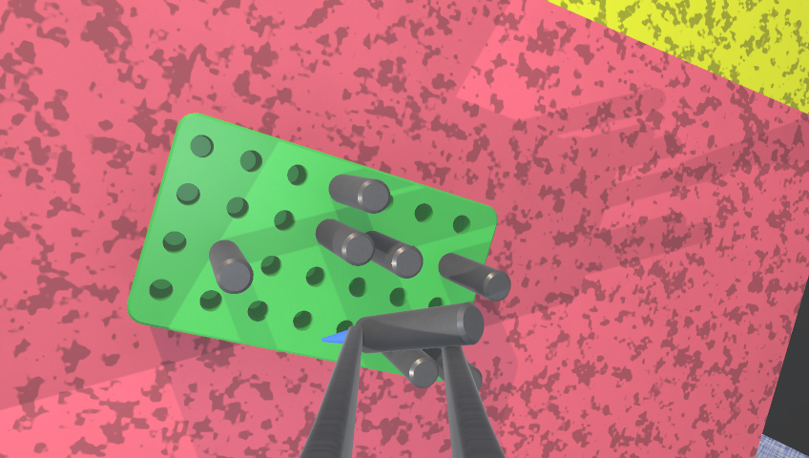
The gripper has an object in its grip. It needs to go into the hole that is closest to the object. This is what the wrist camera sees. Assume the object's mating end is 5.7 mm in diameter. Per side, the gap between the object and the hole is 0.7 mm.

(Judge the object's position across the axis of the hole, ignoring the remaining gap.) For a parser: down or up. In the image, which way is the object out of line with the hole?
up

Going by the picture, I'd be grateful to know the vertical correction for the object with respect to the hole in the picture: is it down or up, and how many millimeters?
Down, 3 mm

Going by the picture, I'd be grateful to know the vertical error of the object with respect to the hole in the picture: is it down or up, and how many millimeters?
Up, 3 mm

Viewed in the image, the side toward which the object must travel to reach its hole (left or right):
Right

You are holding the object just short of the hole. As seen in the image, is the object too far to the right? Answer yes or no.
No

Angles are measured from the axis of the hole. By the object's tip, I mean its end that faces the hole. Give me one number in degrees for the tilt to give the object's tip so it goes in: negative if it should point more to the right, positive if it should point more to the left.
-26.9°

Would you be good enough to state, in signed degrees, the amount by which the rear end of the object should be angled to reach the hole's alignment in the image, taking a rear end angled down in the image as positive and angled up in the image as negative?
+16.0°
